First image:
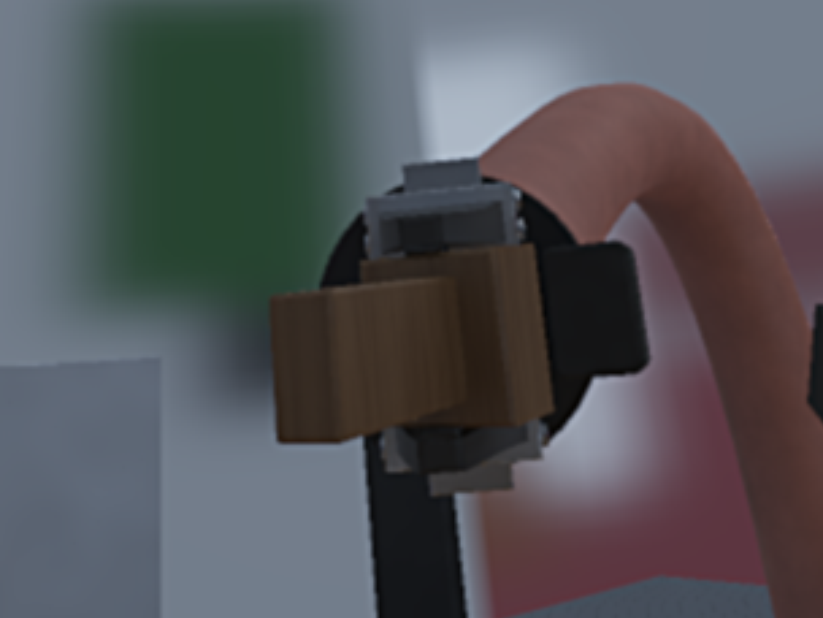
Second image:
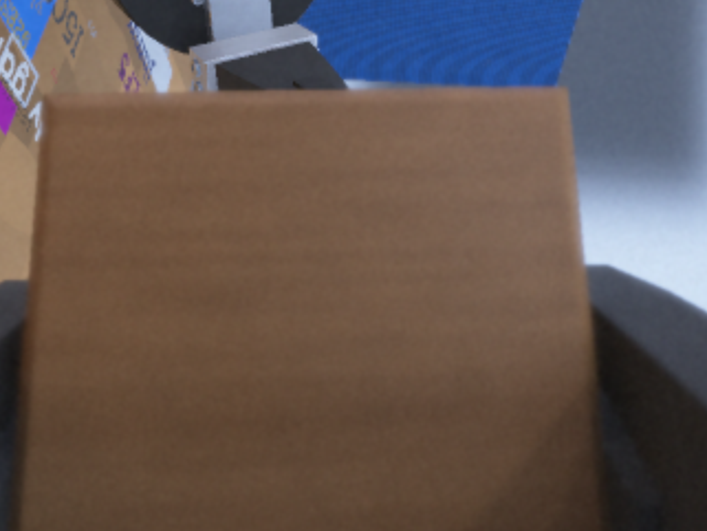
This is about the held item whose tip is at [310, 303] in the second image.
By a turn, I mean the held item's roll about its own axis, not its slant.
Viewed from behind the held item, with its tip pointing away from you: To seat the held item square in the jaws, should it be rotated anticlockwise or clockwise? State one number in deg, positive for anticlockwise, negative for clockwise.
0.0
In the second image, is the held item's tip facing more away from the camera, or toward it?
Away
